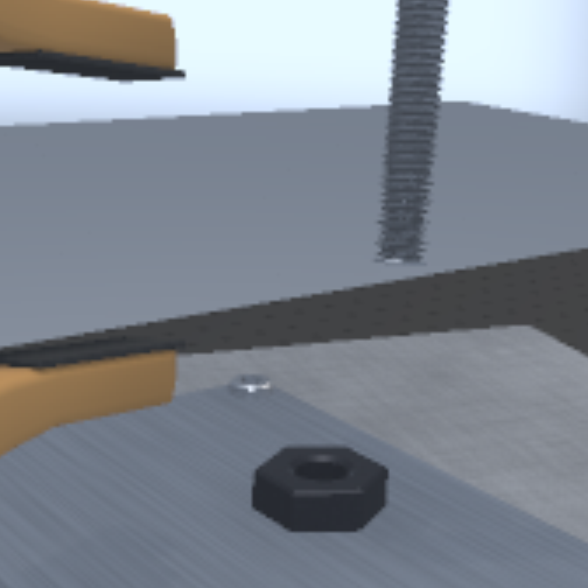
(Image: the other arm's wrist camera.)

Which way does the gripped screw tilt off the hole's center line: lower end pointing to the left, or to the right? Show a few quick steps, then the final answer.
Lower end at [399, 264]
20 mm back along its center line: [416, 80]
If it were straight, that would be at [409, 79]
The difference has a component of 7.7 px to the right
At about 9.39 px/mm, that's 7.7 / 9.39 = 0.8 mm
Its top leans asin(0.8 / 20) = 2° that way, so its lower end points to the left
Final answer: left
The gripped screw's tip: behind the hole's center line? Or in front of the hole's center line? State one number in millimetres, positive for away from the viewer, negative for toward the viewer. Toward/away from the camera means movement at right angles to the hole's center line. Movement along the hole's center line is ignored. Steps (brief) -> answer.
Lower end at [399, 264], hole at [321, 467]
Gap along the axis ≈ 26.7 mm
Pushed straight in, it lands at [386, 496]
Its miss has a component of 26.5 px toward the viewer
Scale that way ≈ 3.47 px/mm
Offset = 26.5 / 3.47 = 7.6 mm
Final answer: -7.6
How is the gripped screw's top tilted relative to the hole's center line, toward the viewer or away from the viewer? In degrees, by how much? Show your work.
If it were straight, the gripped screw would be seen about 76° from end-on
It's seen about 90° from end-on
Its top leans 90 - 76 = 14° away from the viewer, so its lower end points toward the viewer
Final answer: away, 14°
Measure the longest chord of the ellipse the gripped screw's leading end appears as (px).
54 px
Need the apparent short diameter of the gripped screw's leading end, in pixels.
0 px
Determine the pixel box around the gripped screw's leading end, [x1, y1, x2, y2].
[372, 262, 426, 267]
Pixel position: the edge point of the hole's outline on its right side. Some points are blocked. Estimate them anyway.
[349, 468]
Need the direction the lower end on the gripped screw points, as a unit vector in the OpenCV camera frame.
[-0.09, 0.99, -0.05]
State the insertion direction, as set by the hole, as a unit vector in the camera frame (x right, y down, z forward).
[-0.05, 0.98, 0.20]
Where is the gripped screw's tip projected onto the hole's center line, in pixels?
[331, 245]
